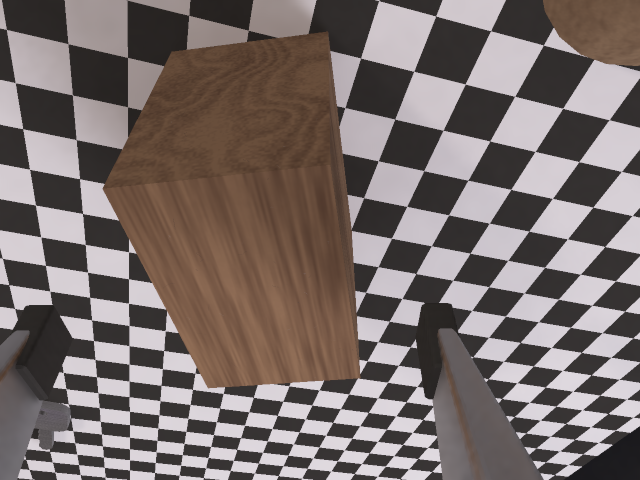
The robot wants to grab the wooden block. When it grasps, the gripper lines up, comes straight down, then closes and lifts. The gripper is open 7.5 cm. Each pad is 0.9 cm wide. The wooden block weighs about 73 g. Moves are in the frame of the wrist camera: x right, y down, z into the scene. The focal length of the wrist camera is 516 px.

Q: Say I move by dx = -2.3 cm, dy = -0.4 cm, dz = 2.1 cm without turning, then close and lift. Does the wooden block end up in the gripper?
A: No.

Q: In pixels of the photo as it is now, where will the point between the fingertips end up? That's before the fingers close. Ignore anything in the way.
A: (162, 292)

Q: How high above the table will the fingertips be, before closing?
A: 3.4 cm

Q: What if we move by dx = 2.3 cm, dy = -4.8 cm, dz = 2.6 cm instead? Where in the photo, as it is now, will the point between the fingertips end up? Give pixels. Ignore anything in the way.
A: (342, 124)

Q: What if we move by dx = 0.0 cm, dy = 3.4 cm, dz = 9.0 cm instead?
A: (276, 371)

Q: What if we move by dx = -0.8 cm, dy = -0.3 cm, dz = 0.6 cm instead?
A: (207, 306)

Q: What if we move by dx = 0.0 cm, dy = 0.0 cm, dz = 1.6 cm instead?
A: (250, 311)
